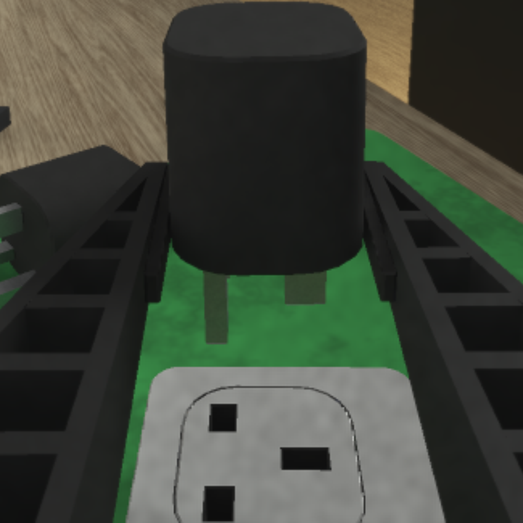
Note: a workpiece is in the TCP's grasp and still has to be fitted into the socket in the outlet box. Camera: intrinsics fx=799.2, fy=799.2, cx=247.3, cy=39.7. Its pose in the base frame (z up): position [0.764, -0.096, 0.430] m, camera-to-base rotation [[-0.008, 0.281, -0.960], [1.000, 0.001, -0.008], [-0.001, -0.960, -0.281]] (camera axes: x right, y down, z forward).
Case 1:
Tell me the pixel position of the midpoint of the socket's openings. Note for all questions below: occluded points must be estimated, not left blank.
(268, 458)
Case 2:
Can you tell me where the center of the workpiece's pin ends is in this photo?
(267, 301)
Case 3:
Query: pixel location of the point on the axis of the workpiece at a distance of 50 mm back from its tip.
(263, 57)
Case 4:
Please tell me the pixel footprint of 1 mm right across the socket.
5.0
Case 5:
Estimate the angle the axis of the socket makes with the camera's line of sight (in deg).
46.1°
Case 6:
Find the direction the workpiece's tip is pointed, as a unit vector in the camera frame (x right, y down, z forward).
[0.02, 0.97, 0.24]
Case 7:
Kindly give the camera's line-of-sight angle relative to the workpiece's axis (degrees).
57.7°
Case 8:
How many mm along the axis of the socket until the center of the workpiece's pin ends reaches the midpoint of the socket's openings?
32.0 mm
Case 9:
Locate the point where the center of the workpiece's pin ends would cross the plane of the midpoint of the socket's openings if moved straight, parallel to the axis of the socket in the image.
(266, 433)
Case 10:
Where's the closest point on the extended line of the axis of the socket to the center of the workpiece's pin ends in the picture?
(269, 321)
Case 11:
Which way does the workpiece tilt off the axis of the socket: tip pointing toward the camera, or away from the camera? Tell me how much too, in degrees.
Toward, 2.1°
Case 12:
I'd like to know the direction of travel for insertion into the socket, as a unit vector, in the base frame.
[0.00, 0.00, -1.00]
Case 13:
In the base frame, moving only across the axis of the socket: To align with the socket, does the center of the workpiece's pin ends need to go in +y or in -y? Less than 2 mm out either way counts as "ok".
ok
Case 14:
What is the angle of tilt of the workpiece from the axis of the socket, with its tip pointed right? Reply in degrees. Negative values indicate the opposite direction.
1.0
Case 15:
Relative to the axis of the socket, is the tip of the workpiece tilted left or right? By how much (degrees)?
Right, 1.0°
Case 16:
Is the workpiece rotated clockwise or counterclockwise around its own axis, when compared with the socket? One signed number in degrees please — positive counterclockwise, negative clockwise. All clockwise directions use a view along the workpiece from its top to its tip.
0.8
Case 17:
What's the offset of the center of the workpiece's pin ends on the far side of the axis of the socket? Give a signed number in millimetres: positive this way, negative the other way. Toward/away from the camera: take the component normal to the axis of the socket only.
6.5
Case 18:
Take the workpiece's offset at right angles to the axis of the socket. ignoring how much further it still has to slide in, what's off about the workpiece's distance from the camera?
it's too far
